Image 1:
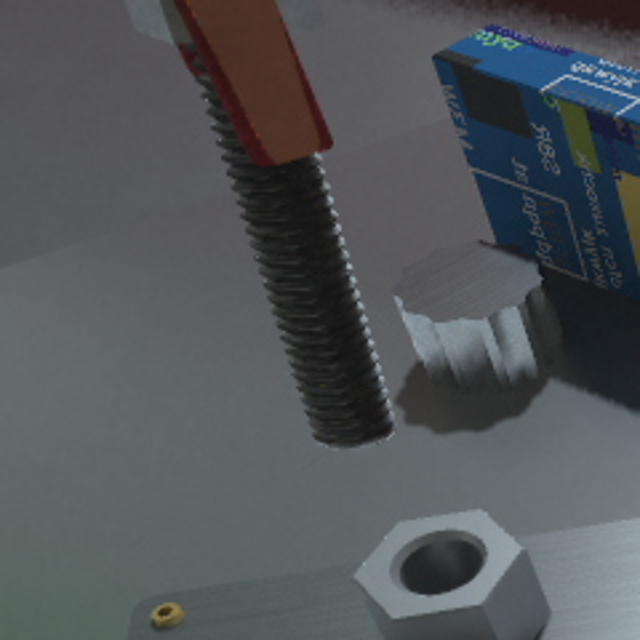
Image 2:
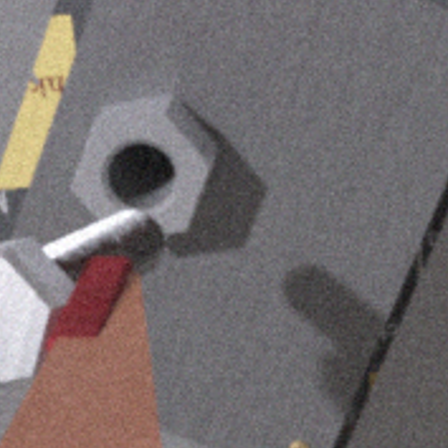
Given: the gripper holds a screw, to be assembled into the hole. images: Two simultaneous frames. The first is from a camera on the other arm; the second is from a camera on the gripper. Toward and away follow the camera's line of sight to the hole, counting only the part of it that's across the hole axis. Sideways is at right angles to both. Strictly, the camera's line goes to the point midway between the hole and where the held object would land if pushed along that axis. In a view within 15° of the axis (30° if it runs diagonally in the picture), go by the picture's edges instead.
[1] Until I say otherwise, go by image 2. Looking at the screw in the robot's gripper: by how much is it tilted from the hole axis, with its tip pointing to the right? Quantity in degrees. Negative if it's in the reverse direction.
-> +13

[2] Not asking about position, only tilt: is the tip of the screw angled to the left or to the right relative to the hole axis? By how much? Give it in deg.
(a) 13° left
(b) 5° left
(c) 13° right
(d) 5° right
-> c

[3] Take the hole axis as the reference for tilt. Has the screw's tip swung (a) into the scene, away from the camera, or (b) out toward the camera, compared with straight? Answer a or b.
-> a

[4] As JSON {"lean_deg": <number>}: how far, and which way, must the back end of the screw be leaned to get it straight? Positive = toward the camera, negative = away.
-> {"lean_deg": -4}

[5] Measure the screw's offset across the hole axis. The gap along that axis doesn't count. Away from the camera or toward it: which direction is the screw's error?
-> Away from the camera.
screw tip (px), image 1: (356, 433)
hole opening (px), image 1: (438, 562)
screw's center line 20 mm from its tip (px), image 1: (309, 280)
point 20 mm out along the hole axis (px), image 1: (388, 455)
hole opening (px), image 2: (141, 178)
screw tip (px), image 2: (135, 241)
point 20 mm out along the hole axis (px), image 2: (125, 213)
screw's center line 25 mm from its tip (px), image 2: (78, 272)
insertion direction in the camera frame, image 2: [0.01, -0.26, 0.97]
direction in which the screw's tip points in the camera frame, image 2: [0.19, -0.10, 0.98]
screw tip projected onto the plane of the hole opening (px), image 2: (155, 192)
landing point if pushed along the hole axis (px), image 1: (427, 578)

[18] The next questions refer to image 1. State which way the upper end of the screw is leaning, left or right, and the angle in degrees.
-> Right, 8 degrees

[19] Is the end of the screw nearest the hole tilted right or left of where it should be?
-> left
